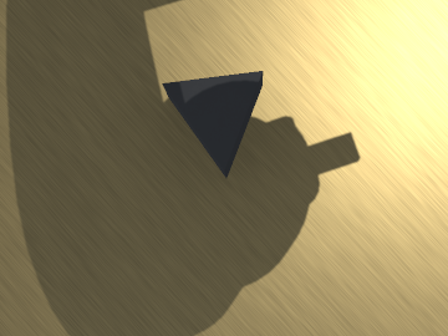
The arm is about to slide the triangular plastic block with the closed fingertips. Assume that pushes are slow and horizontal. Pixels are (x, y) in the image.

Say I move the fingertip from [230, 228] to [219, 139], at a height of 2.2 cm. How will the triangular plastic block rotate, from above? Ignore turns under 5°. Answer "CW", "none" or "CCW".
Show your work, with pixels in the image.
In the image, it goes mostly up.
The center of mass is at [217, 114].
The push's line passes through the center of mass.
Pushing up, through the center of mass, slides it with almost no turn.
Answer: none
